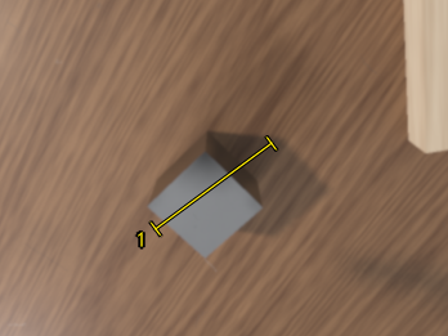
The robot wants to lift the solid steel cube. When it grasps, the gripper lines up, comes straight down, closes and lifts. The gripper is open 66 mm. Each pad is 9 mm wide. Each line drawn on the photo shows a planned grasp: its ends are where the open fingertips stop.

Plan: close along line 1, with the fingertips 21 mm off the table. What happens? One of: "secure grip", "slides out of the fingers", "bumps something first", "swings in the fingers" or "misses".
secure grip
